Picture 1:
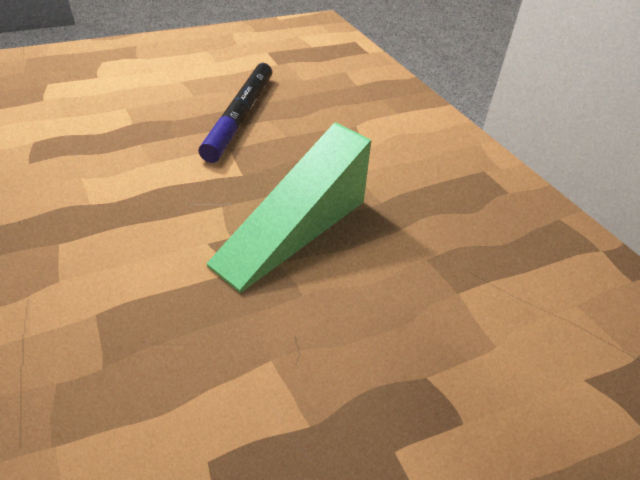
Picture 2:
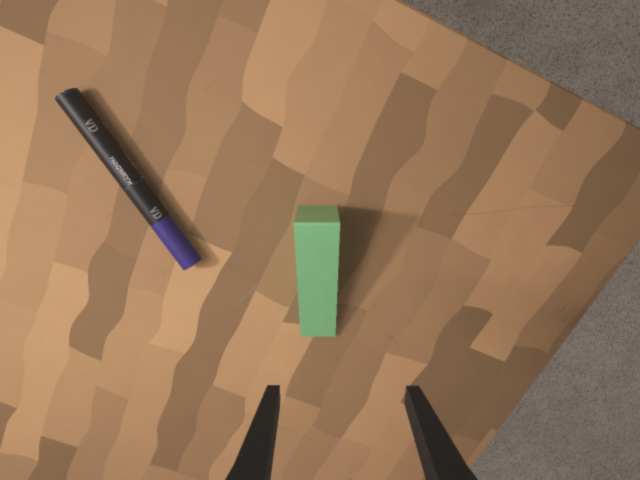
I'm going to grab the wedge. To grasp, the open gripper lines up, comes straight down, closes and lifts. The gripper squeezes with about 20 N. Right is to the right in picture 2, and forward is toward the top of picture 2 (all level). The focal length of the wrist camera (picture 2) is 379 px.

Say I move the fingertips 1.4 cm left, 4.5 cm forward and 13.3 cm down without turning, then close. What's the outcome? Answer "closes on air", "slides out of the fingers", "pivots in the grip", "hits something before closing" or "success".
success

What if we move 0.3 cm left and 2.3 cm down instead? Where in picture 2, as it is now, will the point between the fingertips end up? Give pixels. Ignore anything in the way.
(333, 359)

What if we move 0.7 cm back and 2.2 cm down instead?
(339, 373)

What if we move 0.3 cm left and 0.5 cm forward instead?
(334, 384)

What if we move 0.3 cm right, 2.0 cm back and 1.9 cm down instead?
(345, 400)

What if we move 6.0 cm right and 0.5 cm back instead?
(485, 404)

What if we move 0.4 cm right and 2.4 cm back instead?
(351, 439)

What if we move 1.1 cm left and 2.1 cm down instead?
(316, 362)

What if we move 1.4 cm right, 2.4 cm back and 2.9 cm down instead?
(365, 394)
